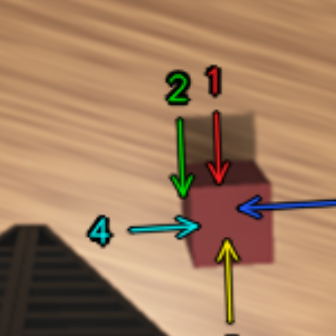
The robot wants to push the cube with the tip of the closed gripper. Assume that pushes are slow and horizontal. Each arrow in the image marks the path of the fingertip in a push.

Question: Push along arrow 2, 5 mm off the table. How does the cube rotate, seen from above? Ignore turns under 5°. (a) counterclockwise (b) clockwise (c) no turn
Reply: a
